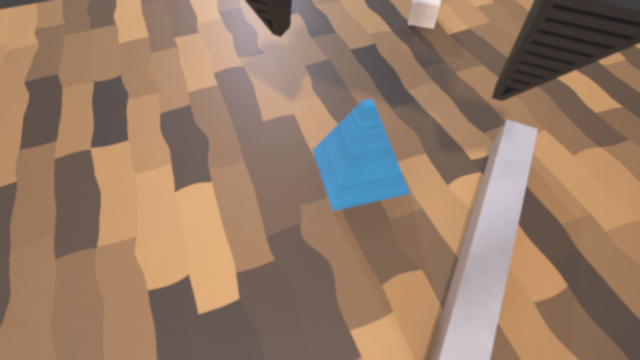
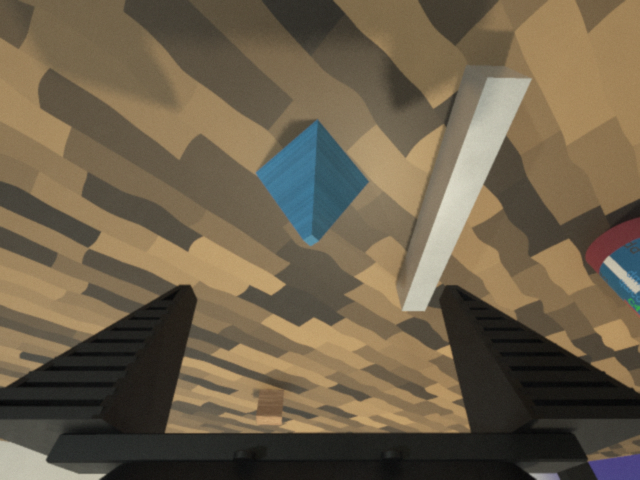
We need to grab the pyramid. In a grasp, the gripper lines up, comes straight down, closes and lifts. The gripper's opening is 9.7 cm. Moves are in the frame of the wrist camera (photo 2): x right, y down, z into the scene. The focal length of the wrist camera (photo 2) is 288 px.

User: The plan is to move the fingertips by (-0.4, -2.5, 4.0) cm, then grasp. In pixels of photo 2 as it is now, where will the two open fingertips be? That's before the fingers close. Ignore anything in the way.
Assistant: (220, 231) and (403, 231)

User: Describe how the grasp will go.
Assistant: It slips out as the fingers close.

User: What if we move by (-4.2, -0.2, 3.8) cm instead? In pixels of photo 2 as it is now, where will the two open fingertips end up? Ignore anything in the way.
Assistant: (145, 275) and (331, 275)

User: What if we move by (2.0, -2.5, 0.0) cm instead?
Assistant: (246, 228) and (494, 229)
